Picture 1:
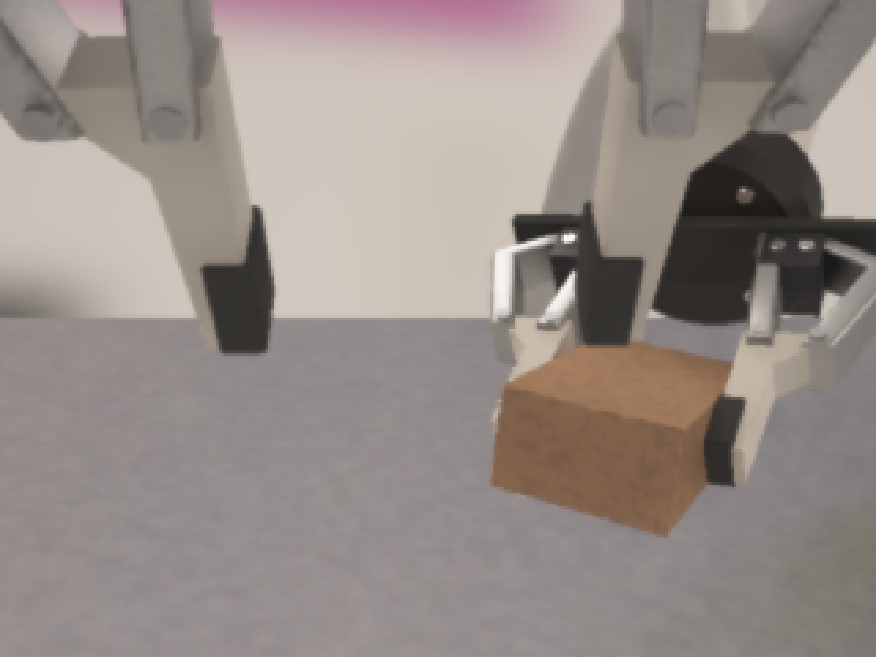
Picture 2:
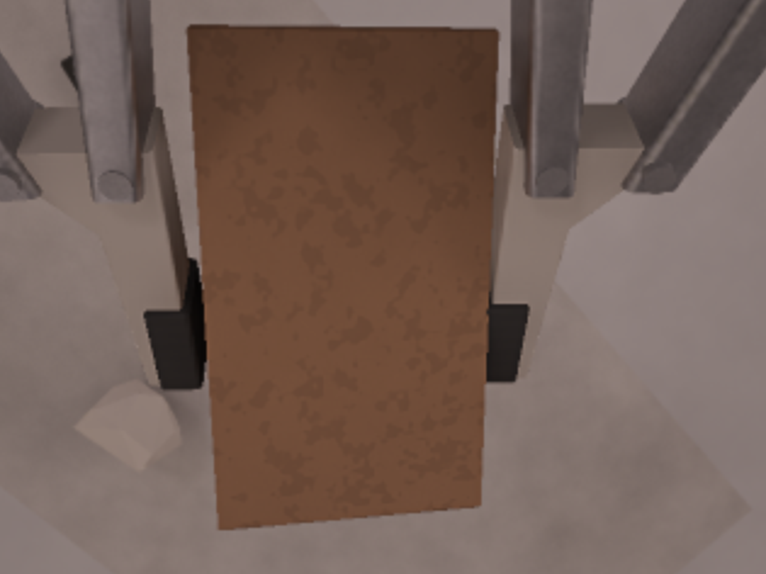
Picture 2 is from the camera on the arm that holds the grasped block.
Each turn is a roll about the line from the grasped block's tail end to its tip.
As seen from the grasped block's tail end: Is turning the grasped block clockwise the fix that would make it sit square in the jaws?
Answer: Yes

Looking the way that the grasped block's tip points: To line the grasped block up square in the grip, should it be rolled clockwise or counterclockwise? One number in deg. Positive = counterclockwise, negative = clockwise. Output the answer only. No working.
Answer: -8.3

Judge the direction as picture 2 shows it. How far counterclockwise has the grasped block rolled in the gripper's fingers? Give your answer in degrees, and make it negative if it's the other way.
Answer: 8.3

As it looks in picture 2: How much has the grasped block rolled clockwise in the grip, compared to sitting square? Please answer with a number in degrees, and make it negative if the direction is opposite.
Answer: -8.3
